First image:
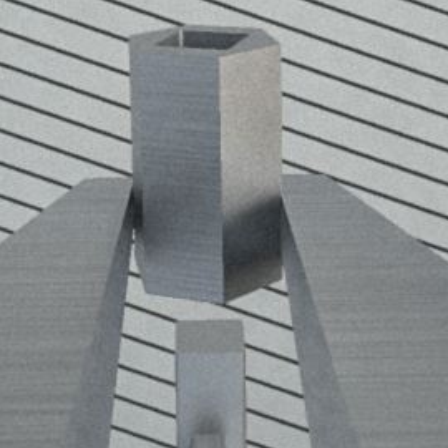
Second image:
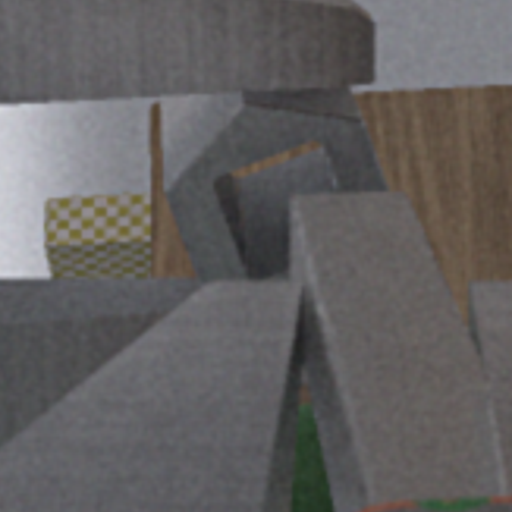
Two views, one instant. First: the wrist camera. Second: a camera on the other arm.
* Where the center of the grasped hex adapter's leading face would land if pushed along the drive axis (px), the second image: [295, 254]
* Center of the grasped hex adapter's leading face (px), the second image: [285, 211]
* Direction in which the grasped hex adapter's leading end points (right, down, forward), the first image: [0.02, 0.99, 0.14]
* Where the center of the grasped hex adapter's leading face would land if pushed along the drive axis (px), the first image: [208, 351]
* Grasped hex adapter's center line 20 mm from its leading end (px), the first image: [204, 124]
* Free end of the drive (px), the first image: [209, 336]
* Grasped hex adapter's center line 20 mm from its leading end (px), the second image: [270, 148]
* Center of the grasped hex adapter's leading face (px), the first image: [207, 270]
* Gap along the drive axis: 11 mm
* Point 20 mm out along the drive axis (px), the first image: [207, 196]
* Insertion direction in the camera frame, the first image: [0.02, 0.99, 0.14]
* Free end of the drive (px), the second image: [349, 250]
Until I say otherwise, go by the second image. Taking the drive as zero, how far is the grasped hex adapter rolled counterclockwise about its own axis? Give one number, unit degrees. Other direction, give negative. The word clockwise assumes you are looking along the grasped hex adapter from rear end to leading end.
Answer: -19
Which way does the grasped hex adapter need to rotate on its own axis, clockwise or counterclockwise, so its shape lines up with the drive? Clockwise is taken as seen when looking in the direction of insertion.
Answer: Counterclockwise
